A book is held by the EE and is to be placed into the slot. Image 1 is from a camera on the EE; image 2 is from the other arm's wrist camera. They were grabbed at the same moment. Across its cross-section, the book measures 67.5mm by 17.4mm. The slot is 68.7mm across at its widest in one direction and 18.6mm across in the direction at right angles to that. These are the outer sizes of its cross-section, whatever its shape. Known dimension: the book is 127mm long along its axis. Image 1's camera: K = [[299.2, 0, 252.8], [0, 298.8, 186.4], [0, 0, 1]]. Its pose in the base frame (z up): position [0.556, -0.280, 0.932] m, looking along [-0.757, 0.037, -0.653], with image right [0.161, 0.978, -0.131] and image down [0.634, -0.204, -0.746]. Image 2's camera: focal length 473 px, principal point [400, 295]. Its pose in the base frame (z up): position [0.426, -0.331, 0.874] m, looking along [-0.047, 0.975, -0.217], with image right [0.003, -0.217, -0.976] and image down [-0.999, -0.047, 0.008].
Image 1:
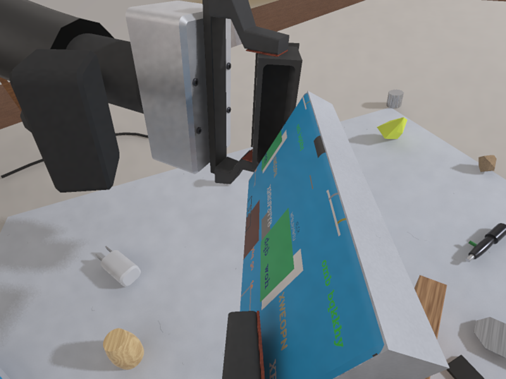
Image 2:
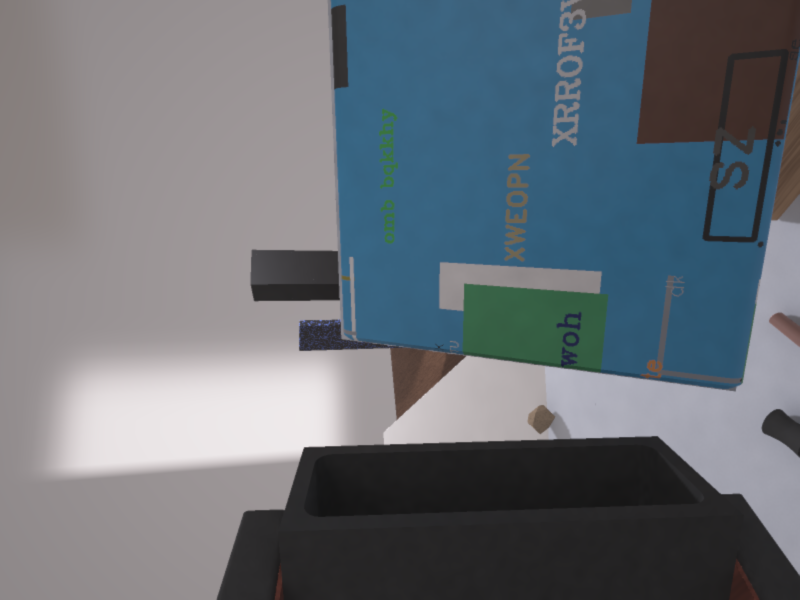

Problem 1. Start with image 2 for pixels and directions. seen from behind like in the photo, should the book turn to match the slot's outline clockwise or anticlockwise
anticlockwise
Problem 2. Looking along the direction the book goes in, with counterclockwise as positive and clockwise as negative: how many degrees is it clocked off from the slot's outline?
-25°
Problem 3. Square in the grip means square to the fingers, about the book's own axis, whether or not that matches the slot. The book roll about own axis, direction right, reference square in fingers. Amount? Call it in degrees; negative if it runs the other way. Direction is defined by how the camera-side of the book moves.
-26
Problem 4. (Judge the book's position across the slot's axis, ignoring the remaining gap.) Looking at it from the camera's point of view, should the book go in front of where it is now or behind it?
front
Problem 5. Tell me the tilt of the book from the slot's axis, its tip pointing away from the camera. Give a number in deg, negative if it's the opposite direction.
0
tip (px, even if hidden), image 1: [286, 146]
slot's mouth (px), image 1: [274, 121]
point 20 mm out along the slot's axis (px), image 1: [275, 136]
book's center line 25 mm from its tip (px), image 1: [289, 171]
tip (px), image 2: [518, 347]
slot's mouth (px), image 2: [496, 476]
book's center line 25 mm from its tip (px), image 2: [525, 213]
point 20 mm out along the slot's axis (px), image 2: [500, 375]
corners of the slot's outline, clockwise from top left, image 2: [316, 454], [651, 444], [712, 503], [301, 517]
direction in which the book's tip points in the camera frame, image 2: [0.01, 0.97, 0.24]
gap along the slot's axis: 22.6 mm
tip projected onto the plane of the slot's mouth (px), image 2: [513, 455]
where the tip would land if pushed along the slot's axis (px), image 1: [284, 129]
